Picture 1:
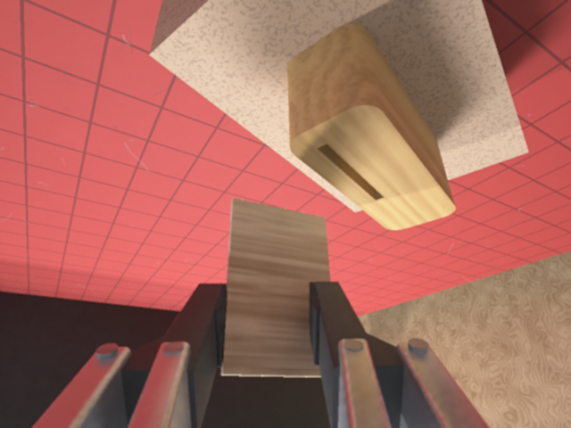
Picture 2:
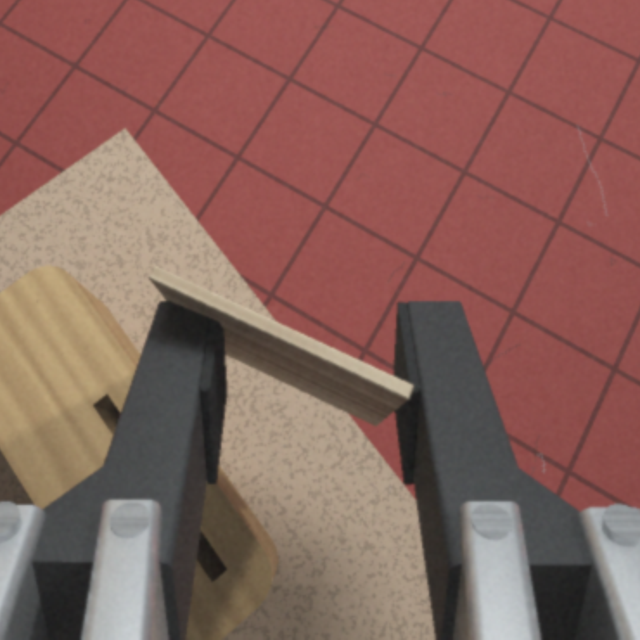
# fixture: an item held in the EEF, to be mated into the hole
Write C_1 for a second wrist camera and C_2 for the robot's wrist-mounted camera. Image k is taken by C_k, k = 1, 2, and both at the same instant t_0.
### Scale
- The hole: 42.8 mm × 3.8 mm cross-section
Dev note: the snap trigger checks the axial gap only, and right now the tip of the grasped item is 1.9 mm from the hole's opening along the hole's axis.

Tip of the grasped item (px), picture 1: [280, 208]
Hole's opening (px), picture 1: [354, 175]
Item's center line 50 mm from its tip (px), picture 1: [282, 336]
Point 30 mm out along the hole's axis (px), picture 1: [364, 252]
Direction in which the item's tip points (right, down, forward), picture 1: [-0.02, -0.88, 0.48]
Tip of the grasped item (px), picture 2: [288, 379]
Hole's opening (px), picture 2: [157, 484]
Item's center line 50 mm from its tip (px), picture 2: [280, 343]
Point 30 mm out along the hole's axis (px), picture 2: [128, 484]
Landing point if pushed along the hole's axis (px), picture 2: [288, 380]
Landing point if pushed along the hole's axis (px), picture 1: [280, 204]
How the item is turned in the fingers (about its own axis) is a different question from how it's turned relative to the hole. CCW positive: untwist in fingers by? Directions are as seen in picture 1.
+24.5°
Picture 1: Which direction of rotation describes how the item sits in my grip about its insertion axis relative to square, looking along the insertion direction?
Clockwise
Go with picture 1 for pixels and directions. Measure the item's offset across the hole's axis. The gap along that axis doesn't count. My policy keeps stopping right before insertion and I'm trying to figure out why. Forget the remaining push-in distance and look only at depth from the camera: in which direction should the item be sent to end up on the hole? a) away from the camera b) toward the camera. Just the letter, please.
b
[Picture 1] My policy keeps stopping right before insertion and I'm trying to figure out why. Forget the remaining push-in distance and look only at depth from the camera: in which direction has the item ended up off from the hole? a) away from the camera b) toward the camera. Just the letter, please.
a
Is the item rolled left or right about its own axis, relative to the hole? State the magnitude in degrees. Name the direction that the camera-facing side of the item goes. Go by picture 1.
Left, 26.8°
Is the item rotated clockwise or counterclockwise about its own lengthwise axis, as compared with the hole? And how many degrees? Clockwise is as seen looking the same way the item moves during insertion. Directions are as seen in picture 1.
Counterclockwise, 26.8°
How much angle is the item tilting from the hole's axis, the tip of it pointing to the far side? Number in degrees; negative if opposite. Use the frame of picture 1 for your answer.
0.0
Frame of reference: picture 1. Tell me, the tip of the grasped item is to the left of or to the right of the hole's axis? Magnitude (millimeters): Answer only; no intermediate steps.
Left, 28.8 mm
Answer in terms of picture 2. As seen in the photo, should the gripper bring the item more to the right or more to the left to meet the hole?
It should bring it more to the left.
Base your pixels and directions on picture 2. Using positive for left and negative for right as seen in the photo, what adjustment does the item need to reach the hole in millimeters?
+26.6 mm
